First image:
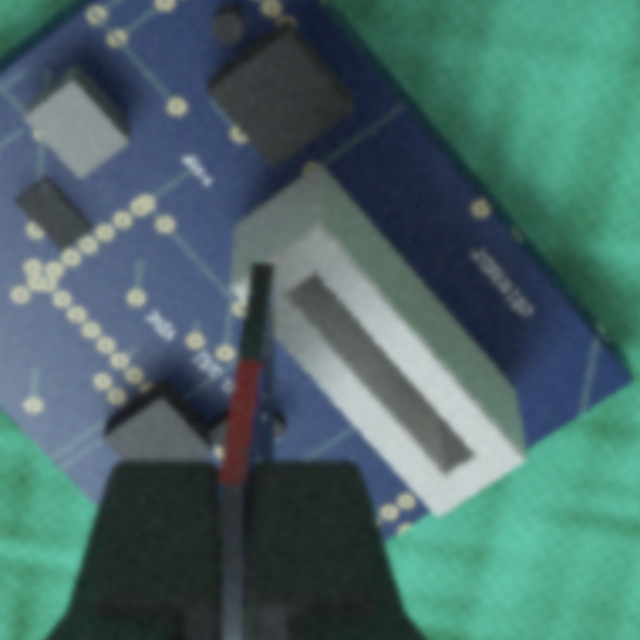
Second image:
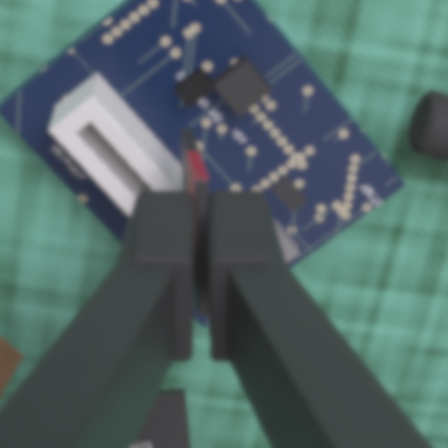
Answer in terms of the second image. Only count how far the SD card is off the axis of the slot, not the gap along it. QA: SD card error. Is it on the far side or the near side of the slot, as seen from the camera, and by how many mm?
Far side, 1.6 mm

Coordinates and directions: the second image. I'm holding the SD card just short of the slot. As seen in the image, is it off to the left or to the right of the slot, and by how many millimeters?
To the right, 11.6 mm

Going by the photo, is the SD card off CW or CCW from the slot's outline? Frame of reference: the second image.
It's off 39° CW.

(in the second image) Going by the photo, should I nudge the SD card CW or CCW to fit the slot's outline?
Nudge it 39° CCW.

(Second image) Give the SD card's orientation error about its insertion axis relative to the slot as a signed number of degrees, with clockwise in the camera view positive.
39°

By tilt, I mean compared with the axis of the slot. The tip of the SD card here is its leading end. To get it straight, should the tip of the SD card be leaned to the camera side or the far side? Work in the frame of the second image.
Lean it 7° to the camera side.

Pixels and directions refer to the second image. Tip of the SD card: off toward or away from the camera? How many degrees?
Away, 7°

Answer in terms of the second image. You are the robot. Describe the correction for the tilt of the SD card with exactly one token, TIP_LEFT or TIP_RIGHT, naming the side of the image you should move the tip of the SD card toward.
TIP_RIGHT

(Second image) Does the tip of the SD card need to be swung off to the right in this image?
Yes.

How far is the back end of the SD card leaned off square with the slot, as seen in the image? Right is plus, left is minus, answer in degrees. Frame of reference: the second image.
3°
